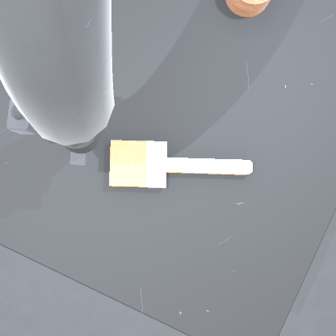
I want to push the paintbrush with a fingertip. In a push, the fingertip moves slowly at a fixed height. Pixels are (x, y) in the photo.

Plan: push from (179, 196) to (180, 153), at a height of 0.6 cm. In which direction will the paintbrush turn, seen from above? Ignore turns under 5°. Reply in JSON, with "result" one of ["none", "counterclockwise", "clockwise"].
{"result": "counterclockwise"}

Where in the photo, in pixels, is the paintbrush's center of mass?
(163, 165)
